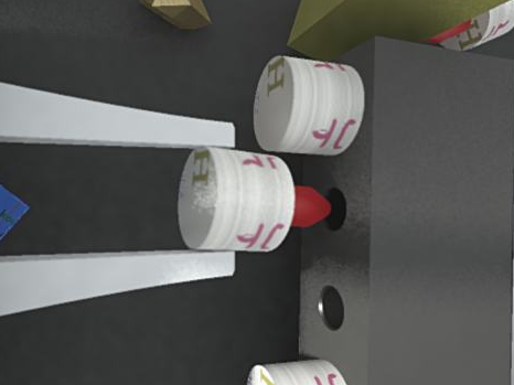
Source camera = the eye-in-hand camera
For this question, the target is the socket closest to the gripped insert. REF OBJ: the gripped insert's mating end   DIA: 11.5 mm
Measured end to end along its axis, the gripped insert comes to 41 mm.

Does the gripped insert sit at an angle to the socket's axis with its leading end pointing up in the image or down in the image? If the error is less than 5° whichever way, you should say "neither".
neither
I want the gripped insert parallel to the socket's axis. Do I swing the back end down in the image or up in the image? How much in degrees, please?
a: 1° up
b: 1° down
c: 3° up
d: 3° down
d
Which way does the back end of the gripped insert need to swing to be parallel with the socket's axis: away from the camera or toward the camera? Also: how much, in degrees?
Away, 7°
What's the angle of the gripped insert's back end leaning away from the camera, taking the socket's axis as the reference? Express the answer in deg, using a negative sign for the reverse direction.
-7
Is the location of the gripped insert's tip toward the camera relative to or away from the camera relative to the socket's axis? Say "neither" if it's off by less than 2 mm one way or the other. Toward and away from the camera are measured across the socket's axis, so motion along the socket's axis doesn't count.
neither
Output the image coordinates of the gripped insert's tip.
(325, 208)
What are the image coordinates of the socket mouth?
(333, 209)
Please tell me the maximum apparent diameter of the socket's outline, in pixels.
40 px
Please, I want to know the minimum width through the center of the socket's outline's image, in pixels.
23 px
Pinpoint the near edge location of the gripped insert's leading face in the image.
(330, 208)
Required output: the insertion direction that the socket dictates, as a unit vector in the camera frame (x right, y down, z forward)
[0.96, 0.03, 0.29]
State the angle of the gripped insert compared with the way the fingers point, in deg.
8°
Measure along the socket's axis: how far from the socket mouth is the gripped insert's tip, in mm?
2.7 mm
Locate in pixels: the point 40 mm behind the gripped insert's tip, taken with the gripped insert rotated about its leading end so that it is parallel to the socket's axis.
(193, 205)
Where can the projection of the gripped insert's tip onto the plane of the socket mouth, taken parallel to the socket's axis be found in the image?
(333, 208)
